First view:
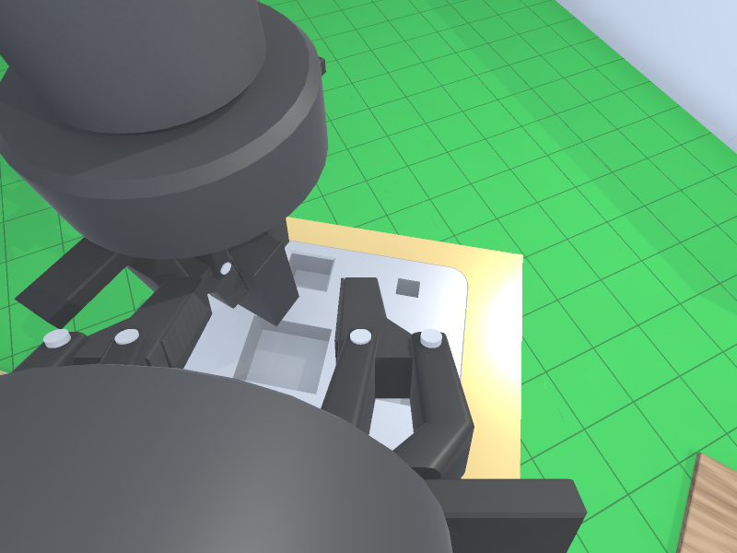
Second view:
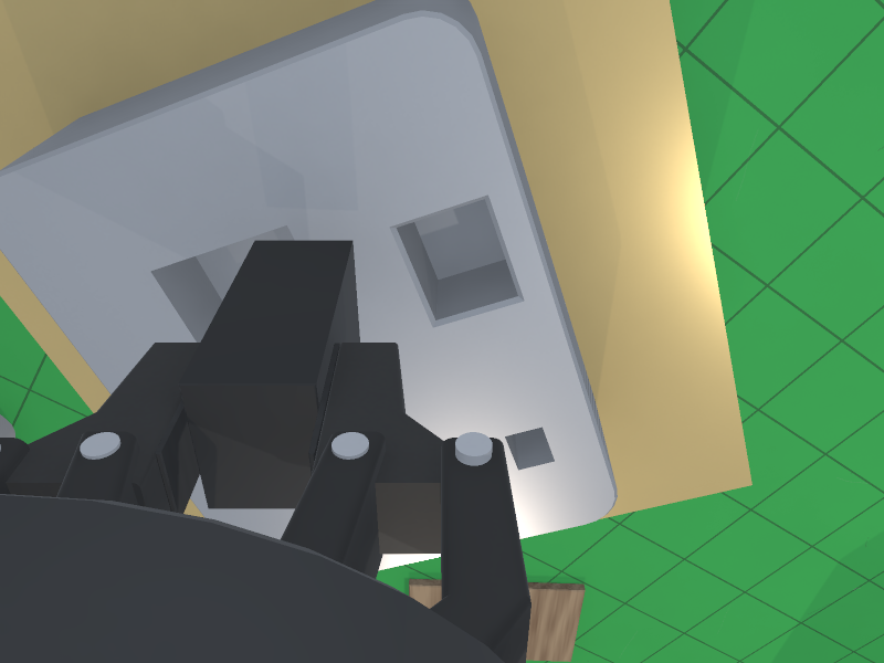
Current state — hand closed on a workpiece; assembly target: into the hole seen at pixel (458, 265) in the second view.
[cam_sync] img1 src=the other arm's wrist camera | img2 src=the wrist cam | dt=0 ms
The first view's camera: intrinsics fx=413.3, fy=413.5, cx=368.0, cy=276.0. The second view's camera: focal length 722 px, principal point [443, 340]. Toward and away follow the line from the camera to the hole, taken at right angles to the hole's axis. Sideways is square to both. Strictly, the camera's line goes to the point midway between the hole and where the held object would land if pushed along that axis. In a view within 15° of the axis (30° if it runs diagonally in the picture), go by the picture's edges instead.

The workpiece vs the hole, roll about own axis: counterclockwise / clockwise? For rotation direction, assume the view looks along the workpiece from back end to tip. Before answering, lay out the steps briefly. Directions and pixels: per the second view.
Across its tip, its midline runs from [263, 293] to [357, 293]
Matched to the hole, that would run from [268, 307] to [353, 279]
So it's rolled about 20° clockwise
=> Clockwise

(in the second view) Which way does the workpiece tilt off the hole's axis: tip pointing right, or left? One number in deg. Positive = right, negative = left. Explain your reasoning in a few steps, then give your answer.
Tip at [310, 293]
30 mm back along its center line: [281, 381]
If it were straight, that would be at [278, 384]
The difference has a component of 3.1 px right
At about 6.19 px/mm, that's 3.1 / 6.19 = 0.5 mm
Its back end leans asin(0.5 / 30) = 1° that way, so its tip points left
=> -1

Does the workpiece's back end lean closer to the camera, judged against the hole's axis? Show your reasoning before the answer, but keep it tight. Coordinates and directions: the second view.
Tip at [310, 293]
30 mm back along its center line: [281, 381]
If it were straight, that would be at [278, 384]
The difference has a component of 3.9 px closer to the camera
At about 4.8 px/mm, that's 3.9 / 4.8 = 0.8 mm
Its back end leans asin(0.8 / 30) = 2° that way, so its tip points farther from the camera
=> Yes

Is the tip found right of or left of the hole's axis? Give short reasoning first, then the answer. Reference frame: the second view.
Tip at [310, 293], hole at [458, 265]
Gap along the axis ≈ 14.7 mm
Pushed straight in, it lands at [322, 260]
Its miss has a component of 135.6 px left
Scale that way ≈ 4.65 px/mm
Offset = 135.6 / 4.65 = 29.2 mm
=> Left
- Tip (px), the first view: [268, 300]
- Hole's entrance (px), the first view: [308, 270]
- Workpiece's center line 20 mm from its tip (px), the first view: [259, 280]
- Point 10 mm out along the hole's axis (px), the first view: [305, 261]
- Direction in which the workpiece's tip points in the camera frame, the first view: [0.00, 0.50, 0.87]
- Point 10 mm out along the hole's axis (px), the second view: [458, 287]
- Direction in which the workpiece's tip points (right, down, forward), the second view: [0.00, -0.53, 0.85]
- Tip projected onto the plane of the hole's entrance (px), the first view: [274, 312]
